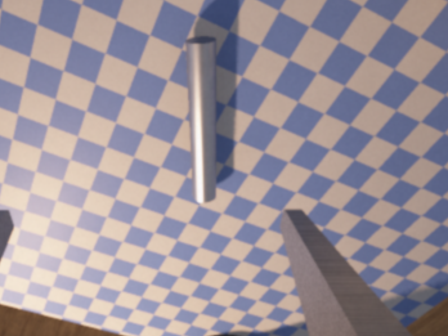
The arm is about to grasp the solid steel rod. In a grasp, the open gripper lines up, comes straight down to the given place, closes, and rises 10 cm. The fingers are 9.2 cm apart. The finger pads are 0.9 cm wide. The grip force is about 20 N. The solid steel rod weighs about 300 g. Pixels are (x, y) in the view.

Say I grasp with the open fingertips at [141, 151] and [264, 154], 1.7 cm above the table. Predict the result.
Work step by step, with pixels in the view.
Way in: clear.
The fingers overlap it by 0.3 cm from their tips.
They meet a corner or a slope.
That's too steep for friction to hold.
Answer: It slips out of the fingers as they lift.
